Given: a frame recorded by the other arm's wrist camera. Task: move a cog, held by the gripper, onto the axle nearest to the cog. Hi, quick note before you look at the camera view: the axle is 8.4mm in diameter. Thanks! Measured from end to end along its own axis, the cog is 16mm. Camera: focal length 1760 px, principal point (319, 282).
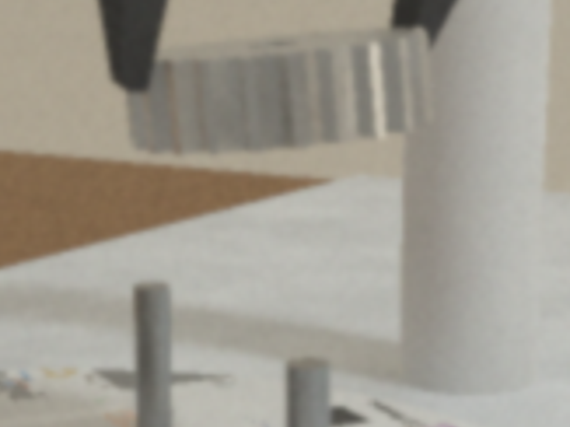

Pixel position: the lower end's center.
(282, 131)

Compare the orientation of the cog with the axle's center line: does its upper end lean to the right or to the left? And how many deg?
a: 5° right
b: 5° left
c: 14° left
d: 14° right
b

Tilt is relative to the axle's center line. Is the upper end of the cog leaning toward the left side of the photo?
Yes

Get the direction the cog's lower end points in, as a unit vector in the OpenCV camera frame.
[0.09, 0.98, 0.20]

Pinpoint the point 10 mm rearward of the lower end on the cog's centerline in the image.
(277, 76)

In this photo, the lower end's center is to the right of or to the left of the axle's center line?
Left

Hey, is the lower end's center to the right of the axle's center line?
No

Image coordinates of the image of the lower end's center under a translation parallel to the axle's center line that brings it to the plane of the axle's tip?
(282, 369)

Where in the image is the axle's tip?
(308, 363)

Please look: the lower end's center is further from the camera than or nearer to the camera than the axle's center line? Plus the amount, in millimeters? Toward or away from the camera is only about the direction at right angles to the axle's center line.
Hard to tell from this view: probably between 9 mm nearer and 2 mm further. A closer look or another angle would help.
